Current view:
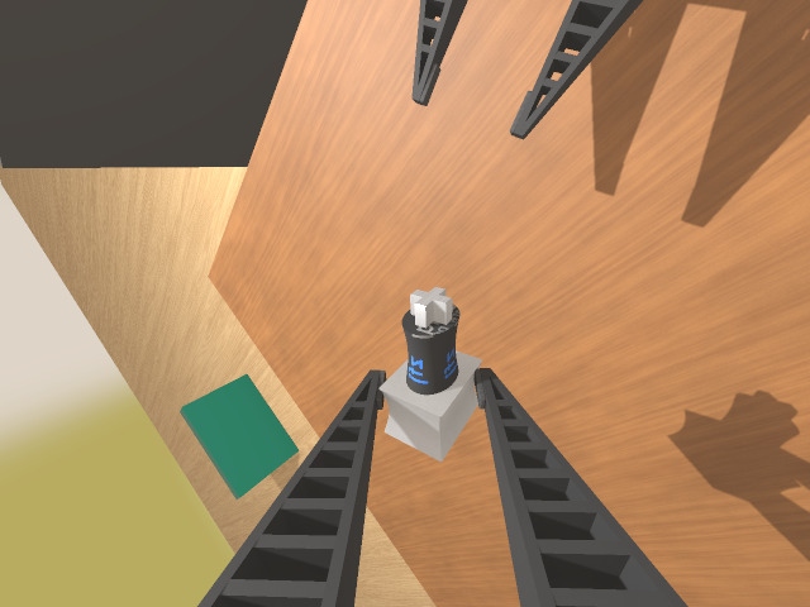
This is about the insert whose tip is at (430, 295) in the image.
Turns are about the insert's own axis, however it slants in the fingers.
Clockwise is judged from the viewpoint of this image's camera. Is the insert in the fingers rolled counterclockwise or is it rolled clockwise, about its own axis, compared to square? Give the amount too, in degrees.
Clockwise, 31°
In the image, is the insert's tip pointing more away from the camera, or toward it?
Toward
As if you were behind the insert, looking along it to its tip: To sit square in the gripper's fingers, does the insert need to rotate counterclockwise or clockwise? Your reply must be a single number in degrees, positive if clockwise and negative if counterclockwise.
+31
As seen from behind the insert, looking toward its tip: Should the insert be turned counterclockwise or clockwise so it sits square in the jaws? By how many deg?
Clockwise, 31°
